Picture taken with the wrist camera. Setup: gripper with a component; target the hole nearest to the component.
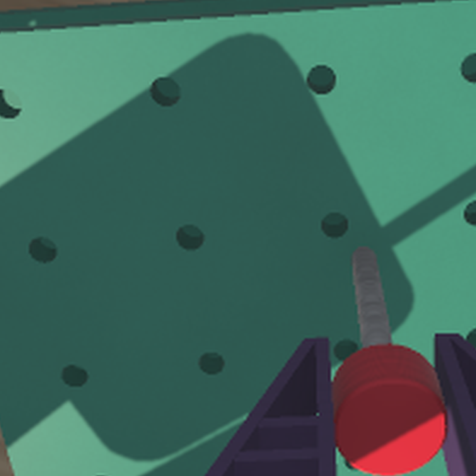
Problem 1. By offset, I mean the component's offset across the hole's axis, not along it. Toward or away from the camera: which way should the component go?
Toward the camera
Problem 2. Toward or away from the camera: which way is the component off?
Away from the camera
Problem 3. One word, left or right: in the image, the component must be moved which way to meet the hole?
left
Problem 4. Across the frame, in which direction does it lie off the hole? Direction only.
right
